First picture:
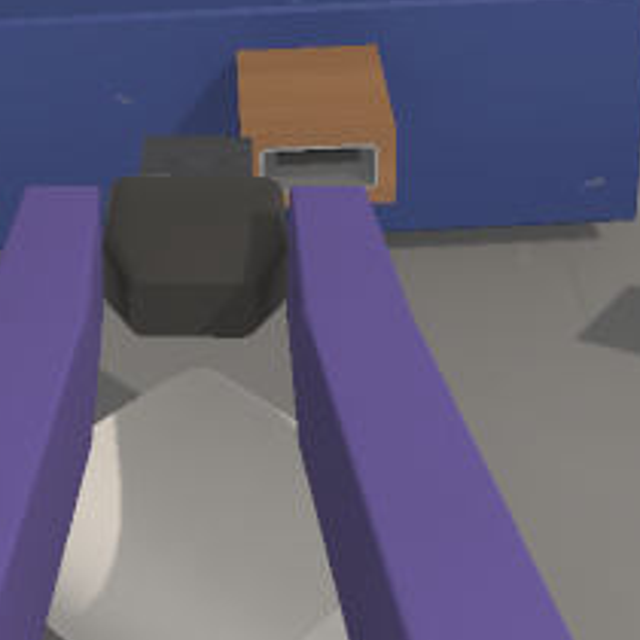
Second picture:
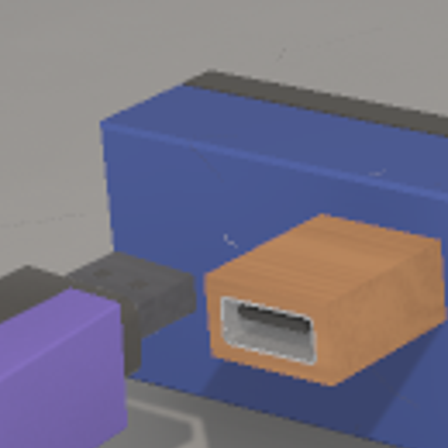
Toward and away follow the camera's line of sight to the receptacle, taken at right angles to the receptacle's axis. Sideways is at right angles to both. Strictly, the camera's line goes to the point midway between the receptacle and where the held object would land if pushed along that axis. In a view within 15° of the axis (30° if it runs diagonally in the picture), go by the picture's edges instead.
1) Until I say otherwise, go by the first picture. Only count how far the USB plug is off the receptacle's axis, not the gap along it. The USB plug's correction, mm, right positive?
13.4 mm
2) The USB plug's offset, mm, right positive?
-13.4 mm
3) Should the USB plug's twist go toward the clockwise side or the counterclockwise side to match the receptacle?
counterclockwise
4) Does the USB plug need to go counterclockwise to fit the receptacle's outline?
Yes
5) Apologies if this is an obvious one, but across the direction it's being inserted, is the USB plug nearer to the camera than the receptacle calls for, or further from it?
nearer
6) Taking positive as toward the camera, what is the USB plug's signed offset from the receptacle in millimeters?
+4.7 mm
